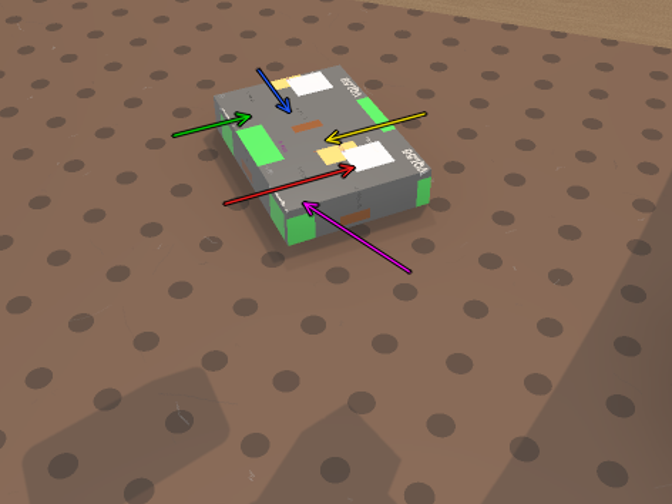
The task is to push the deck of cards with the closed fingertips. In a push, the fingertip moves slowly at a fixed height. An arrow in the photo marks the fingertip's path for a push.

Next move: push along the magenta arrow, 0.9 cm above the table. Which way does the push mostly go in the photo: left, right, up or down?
left

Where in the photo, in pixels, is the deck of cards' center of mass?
(316, 146)

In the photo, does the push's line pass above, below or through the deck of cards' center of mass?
Below it

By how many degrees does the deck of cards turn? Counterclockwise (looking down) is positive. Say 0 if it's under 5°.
-14
